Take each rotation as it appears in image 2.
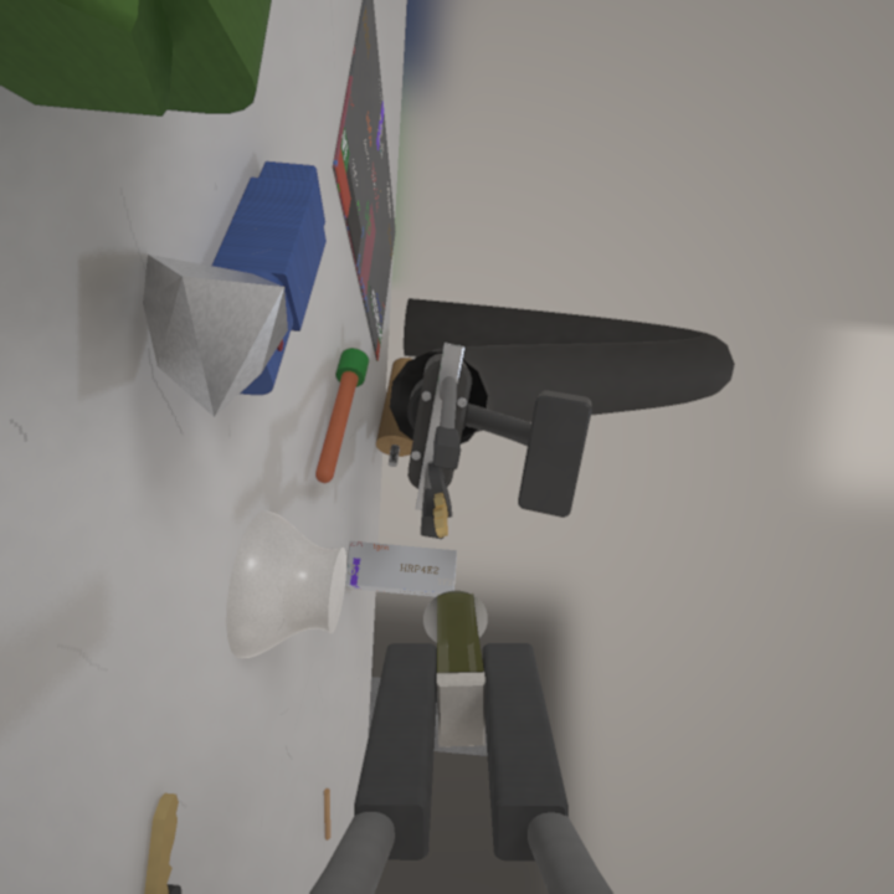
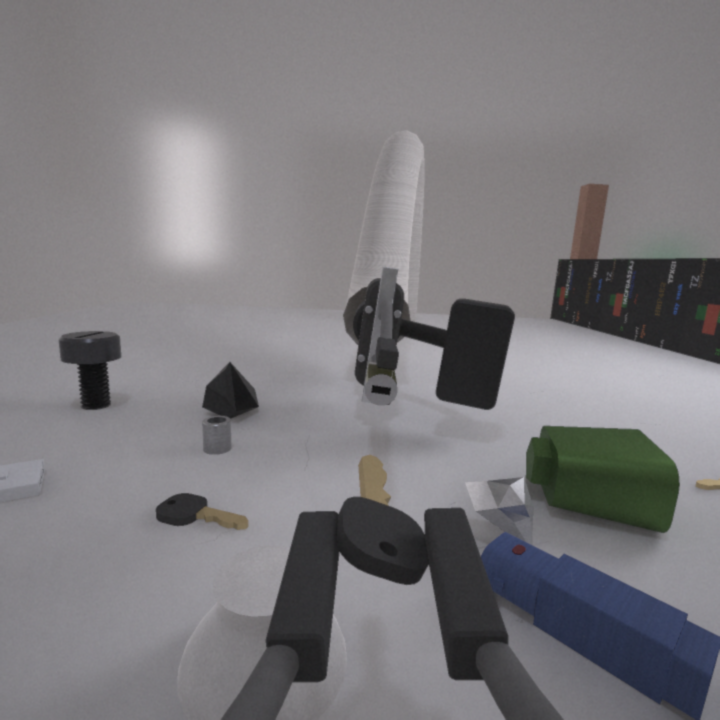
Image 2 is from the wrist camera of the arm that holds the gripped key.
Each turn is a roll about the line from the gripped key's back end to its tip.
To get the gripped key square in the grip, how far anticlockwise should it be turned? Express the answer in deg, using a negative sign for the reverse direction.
26
